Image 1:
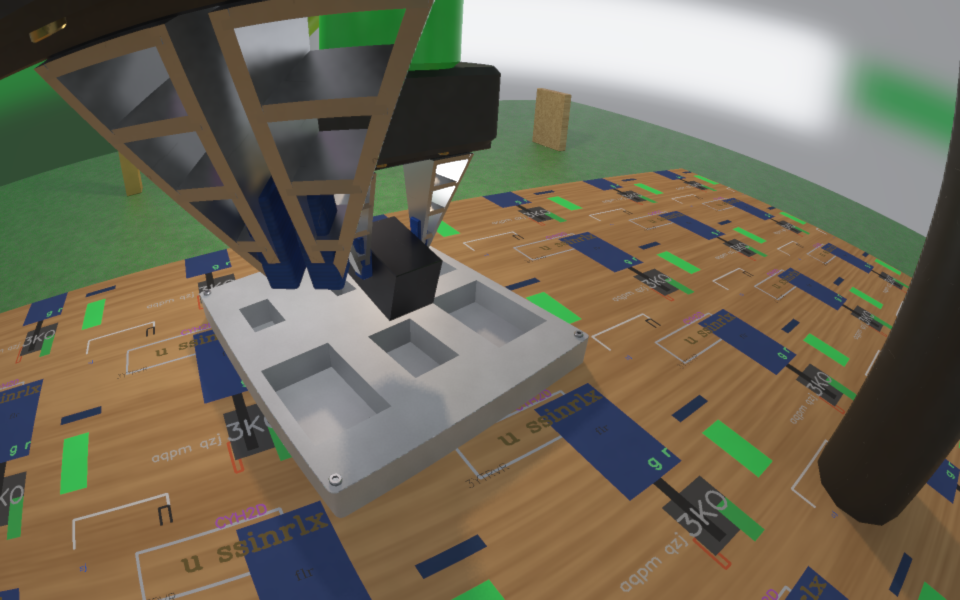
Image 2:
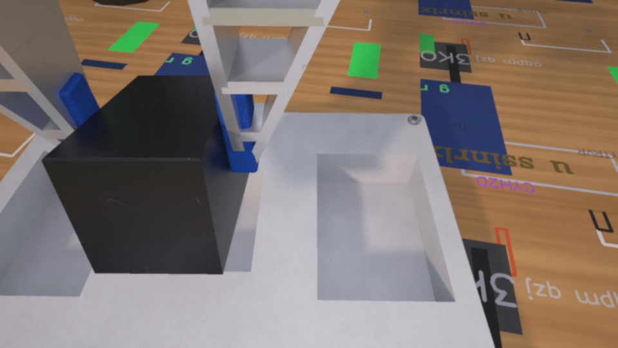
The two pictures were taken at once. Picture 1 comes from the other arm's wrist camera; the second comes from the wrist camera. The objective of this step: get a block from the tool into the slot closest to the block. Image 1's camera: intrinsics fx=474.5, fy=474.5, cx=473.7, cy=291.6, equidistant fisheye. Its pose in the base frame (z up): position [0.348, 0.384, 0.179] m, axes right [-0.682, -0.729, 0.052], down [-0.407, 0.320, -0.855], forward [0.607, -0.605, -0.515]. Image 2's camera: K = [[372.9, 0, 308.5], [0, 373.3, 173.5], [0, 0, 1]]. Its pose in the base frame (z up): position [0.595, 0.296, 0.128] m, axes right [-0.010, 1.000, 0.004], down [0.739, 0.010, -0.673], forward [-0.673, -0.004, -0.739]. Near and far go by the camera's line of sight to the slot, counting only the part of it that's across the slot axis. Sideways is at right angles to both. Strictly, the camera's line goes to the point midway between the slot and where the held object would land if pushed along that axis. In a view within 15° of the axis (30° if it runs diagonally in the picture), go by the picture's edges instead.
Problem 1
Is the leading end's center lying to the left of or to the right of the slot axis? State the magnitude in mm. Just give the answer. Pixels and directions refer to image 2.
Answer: left, 8.0 mm
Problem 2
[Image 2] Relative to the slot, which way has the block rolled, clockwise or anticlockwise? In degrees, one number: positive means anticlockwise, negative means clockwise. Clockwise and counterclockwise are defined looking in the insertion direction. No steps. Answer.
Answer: 0
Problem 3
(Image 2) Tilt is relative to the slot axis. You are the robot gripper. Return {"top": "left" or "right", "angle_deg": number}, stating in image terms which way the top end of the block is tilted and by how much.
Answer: {"top": "right", "angle_deg": 5}
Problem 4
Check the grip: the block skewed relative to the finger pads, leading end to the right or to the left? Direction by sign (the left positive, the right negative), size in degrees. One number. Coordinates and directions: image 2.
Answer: -1
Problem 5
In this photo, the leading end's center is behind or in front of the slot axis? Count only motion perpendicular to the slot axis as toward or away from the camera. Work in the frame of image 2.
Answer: in front
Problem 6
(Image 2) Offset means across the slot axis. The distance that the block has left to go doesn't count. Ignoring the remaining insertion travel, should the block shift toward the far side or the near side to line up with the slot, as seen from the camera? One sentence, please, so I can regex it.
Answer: It should shift toward the far side.
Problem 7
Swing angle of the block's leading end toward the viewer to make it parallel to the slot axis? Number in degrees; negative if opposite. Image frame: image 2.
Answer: -13
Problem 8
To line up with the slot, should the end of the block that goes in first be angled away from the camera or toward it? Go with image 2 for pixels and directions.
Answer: away
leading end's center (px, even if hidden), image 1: (388, 287)
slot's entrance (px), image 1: (412, 345)
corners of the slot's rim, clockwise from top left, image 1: (367, 336), (409, 318), (459, 355), (415, 378)
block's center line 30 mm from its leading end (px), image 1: (395, 243)
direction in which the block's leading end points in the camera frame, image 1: [-0.22, 0.74, 0.64]
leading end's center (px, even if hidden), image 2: (187, 211)
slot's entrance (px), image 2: (216, 214)
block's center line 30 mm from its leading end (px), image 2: (162, 108)
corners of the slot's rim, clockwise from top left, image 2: (189, 168), (264, 168), (250, 271), (157, 270)
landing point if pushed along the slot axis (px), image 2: (207, 263)
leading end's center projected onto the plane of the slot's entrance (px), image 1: (391, 329)
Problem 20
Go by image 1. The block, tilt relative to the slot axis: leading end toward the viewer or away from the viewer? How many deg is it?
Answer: away, 11°
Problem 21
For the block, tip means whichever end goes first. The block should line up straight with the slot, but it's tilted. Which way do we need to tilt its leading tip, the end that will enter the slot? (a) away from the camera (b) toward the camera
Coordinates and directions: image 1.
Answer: b
